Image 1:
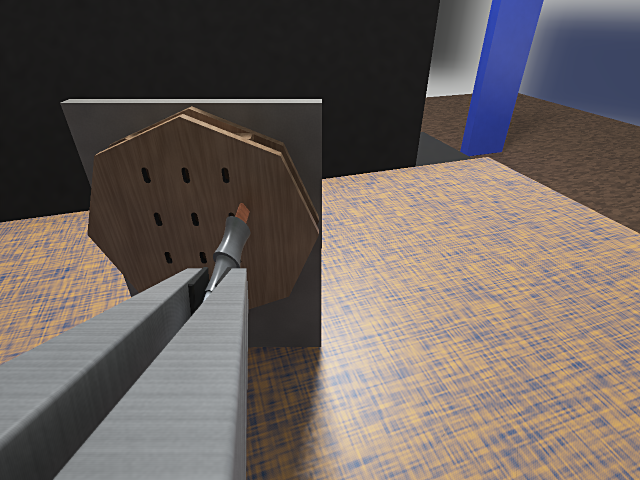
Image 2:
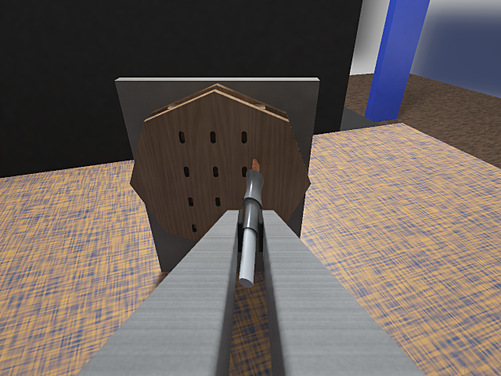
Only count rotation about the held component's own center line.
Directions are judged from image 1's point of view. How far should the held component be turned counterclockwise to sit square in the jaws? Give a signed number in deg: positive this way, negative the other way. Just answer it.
-27
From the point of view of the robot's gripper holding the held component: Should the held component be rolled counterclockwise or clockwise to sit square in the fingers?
clockwise
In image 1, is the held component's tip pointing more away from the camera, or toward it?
away
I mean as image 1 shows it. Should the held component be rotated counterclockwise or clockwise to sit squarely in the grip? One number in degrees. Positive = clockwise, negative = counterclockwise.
27
